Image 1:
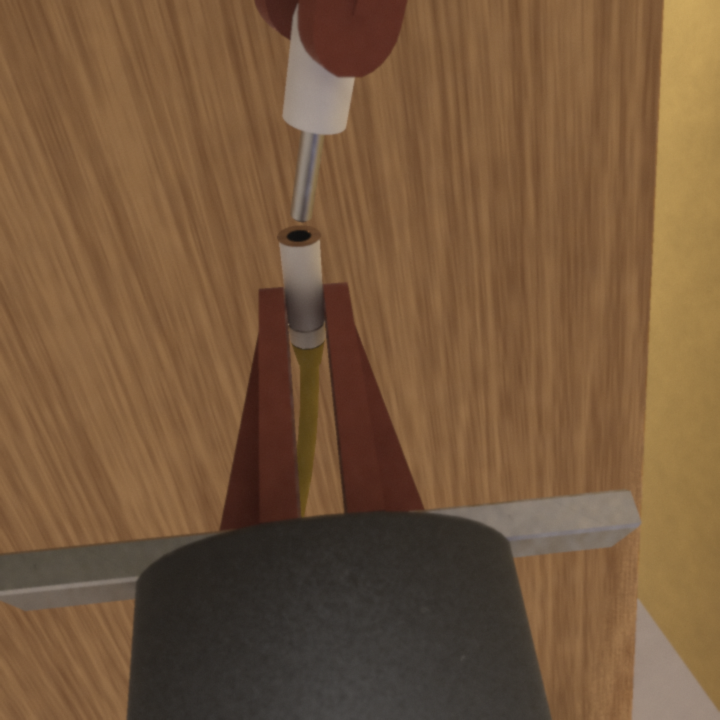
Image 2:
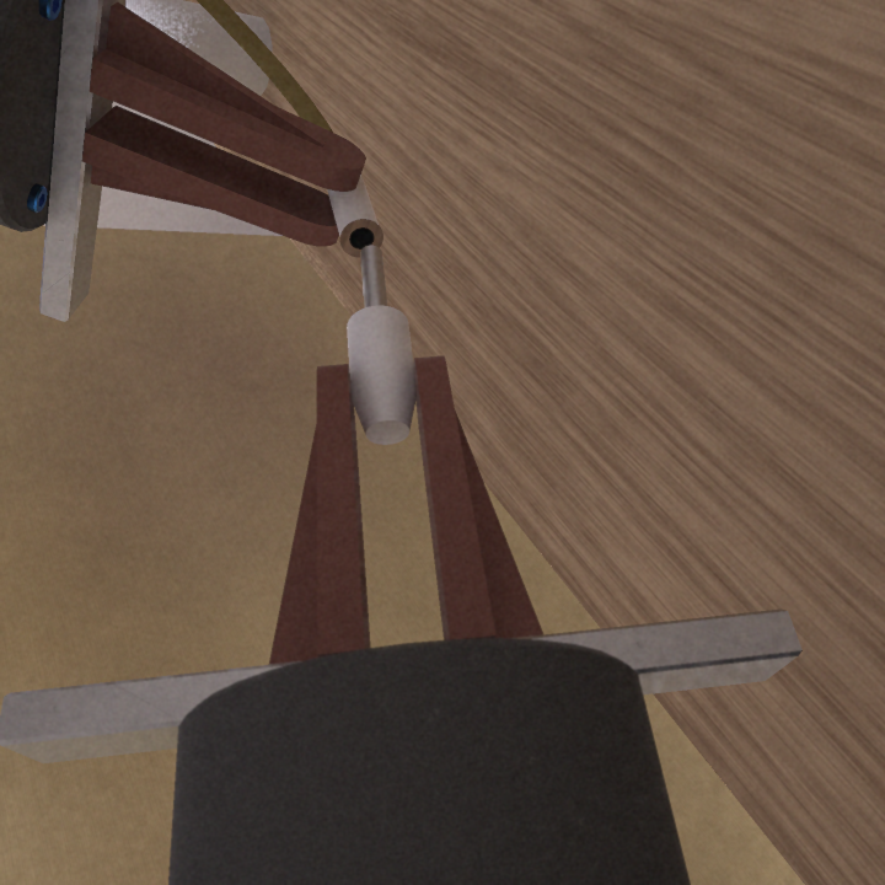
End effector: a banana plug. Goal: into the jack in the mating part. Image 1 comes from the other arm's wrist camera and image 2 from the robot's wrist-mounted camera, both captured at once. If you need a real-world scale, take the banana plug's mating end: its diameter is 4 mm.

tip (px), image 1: [300, 218]
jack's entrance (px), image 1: [299, 236]
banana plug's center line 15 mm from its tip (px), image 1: [312, 138]
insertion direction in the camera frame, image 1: [0.02, 0.76, 0.65]
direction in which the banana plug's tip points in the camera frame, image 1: [-0.18, 0.73, 0.66]
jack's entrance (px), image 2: [361, 238]
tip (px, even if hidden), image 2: [370, 251]
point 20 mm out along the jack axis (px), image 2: [382, 305]
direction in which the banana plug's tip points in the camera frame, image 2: [-0.11, -0.84, 0.53]
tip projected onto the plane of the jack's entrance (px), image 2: [368, 242]
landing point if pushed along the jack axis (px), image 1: [301, 231]
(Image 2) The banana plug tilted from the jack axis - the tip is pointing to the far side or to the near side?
near side
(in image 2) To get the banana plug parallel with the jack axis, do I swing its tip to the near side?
no
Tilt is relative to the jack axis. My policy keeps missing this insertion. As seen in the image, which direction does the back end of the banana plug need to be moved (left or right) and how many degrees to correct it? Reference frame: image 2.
Right, 9 degrees
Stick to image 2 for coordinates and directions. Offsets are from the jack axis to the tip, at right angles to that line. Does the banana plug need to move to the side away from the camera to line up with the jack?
No
